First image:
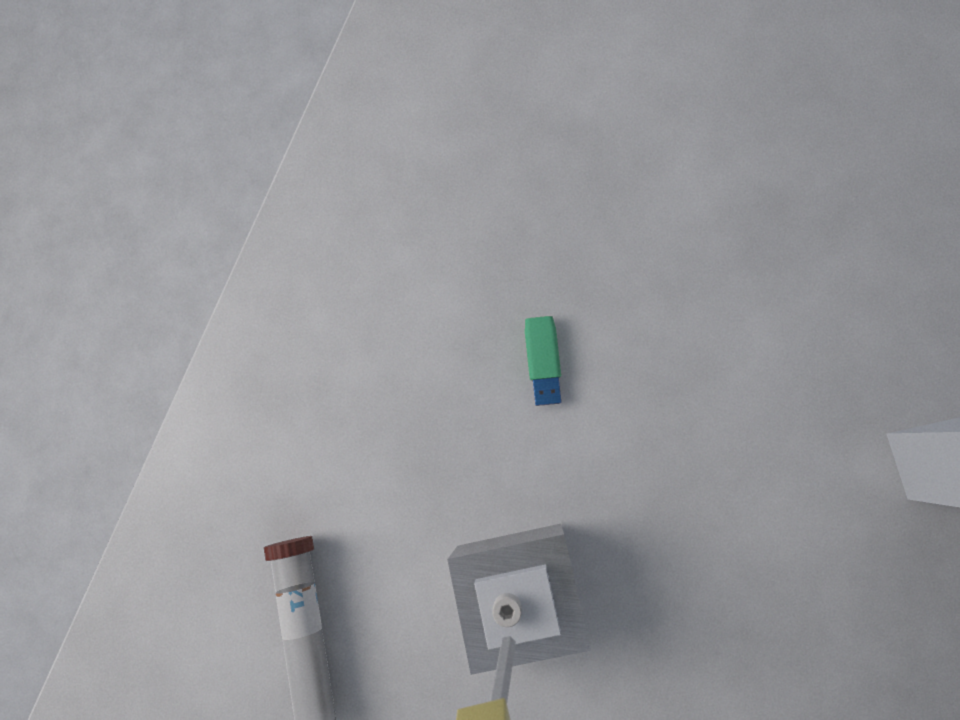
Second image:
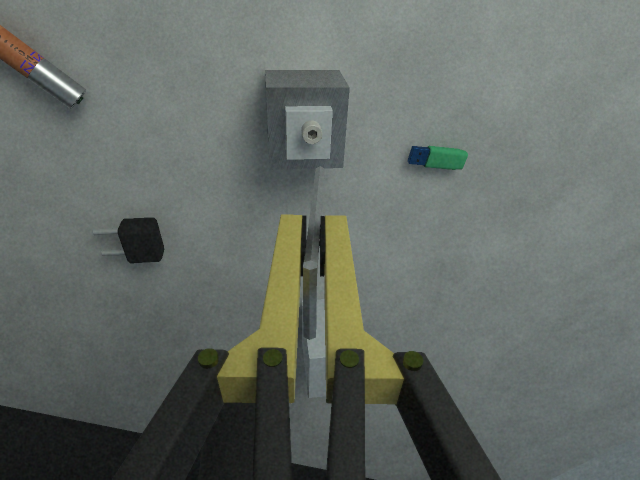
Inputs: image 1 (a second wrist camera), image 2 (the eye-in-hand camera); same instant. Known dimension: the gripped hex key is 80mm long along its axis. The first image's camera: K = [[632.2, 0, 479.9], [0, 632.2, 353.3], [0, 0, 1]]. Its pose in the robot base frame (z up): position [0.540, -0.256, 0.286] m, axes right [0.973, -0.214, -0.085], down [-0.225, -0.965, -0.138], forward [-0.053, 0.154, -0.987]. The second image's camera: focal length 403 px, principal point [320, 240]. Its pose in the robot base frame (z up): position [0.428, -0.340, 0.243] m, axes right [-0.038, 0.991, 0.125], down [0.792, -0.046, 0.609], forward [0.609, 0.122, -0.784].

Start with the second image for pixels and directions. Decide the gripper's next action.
Tilt the gripped hex key's back end 8.0° right and 7.1° farther from the camera, pivoting on its tip. Move the gripped hex key 0.9 mm right and 1.9 mm closer to the camera. Then guide it straight in.
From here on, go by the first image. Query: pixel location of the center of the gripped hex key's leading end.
[508, 642]
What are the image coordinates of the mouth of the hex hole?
[506, 612]
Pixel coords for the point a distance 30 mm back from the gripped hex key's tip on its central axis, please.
[499, 697]
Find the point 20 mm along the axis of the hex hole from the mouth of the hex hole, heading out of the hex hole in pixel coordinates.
[504, 627]
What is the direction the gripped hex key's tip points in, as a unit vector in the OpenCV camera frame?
[0.13, -0.04, 0.99]
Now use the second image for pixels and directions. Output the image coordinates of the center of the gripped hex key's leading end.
[320, 170]
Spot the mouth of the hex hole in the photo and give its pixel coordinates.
[312, 135]
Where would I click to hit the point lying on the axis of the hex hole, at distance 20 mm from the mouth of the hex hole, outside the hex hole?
[316, 151]
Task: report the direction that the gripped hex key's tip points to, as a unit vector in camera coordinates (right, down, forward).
[0.04, -0.54, 0.84]
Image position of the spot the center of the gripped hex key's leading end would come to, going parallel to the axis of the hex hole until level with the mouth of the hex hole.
[311, 138]
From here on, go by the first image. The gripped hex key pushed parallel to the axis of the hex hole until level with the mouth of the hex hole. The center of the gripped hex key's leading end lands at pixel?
[512, 612]
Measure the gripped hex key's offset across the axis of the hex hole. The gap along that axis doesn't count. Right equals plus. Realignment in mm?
-2.1 mm
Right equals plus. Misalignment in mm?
2.1 mm
